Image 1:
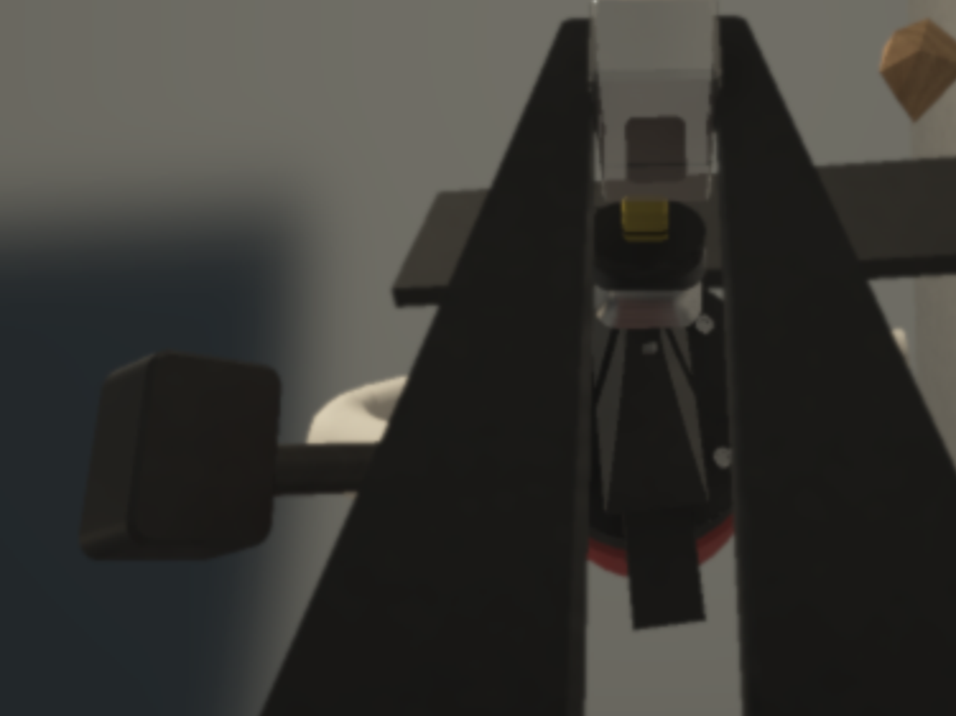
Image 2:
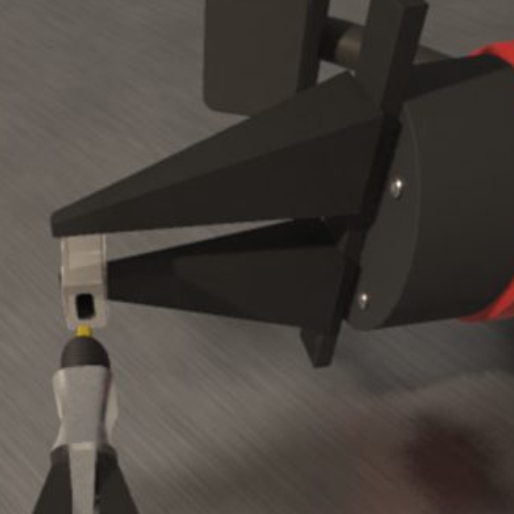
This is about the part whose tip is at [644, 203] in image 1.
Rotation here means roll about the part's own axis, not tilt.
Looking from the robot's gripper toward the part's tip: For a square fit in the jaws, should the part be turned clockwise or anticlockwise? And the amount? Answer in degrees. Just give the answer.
Clockwise, 6 degrees
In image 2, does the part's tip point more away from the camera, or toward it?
Away
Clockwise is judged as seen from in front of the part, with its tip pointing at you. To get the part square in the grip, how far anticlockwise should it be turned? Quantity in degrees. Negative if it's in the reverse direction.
6
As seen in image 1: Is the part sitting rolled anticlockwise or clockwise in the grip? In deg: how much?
Clockwise, 6 degrees
